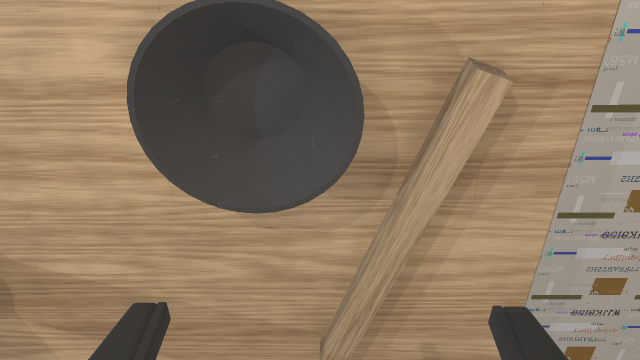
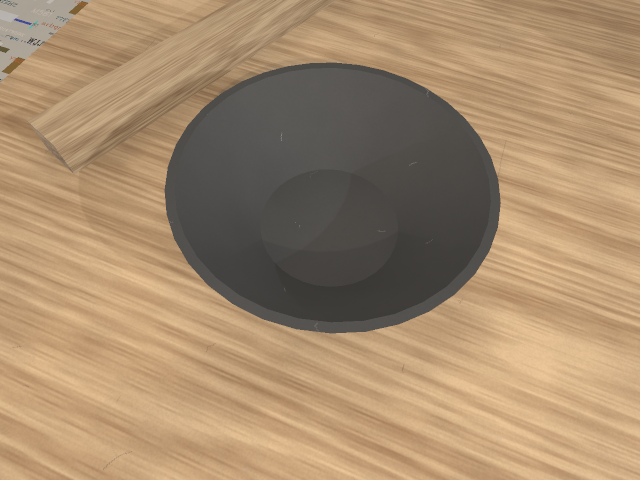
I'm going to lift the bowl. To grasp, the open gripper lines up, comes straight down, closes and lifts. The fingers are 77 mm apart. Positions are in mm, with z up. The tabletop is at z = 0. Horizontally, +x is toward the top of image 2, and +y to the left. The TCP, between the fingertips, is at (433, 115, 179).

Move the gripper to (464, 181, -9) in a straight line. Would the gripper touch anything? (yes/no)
yes
